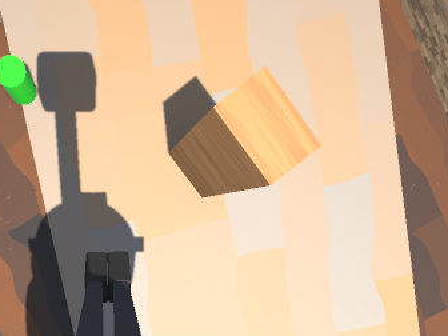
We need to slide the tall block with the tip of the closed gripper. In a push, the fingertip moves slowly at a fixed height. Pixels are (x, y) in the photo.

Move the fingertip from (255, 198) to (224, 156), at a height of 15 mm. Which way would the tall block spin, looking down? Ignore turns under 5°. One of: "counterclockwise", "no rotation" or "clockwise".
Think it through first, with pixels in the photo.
In the photo, it goes mostly up.
The center of mass is at (224, 150). Projected to the push's height, it's at (205, 160).
The push's line passes right of the center of mass.
Pushing up, right of the center of mass, turns it counterclockwise.
Answer: counterclockwise
